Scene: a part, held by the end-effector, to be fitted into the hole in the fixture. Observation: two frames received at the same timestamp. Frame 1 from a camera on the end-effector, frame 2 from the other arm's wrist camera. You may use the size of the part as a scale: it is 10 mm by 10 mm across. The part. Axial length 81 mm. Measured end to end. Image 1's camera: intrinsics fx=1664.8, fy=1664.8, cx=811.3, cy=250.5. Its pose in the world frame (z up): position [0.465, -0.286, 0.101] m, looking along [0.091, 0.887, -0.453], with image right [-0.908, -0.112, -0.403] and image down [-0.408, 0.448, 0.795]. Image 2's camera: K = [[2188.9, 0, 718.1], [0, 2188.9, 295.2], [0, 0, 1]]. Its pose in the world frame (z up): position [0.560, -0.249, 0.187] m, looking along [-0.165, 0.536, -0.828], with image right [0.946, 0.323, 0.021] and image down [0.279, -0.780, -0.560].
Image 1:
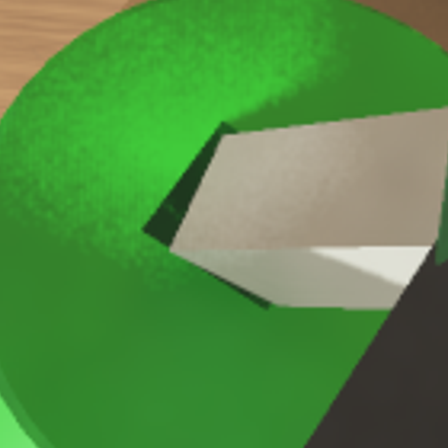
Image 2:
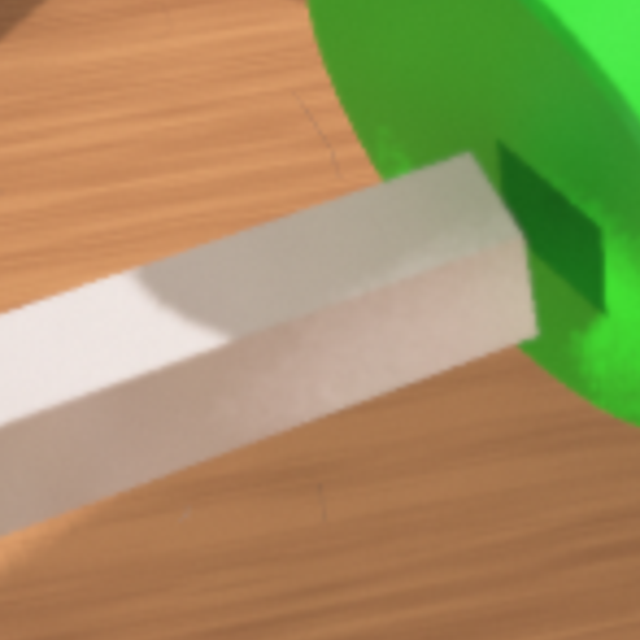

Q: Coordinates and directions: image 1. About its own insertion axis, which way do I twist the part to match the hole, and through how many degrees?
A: Clockwise, through 11 degrees.
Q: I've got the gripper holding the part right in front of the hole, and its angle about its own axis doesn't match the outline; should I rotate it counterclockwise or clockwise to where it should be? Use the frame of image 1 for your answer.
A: Rotate it 11° clockwise.
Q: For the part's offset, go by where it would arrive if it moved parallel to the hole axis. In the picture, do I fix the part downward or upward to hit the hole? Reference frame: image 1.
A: Fix it upward in the picture.
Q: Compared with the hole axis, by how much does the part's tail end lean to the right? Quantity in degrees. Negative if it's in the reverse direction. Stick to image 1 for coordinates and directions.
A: 16
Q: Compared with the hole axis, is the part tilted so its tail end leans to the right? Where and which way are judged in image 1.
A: Yes
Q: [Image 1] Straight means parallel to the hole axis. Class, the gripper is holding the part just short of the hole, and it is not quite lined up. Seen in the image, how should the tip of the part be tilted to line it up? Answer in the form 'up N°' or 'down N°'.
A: down 10°
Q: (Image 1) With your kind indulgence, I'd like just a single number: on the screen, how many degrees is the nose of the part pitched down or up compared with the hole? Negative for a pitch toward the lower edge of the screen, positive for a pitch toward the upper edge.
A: +10°
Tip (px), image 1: [251, 221]
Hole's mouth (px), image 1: [244, 214]
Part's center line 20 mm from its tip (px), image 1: [386, 215]
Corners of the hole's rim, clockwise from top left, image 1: [222, 119], [341, 200], [266, 310], [140, 230]
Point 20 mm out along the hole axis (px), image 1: [306, 147]
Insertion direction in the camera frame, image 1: [-0.50, 0.22, 0.83]
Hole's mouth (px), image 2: [552, 229]
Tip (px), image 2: [503, 243]
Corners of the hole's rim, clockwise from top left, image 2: [496, 137], [603, 228], [606, 318], [505, 229]
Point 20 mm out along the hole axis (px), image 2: [340, 389]
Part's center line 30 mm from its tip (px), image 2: [100, 389]
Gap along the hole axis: 4.1 mm
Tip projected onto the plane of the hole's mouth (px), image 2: [546, 212]
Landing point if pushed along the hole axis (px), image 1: [240, 233]
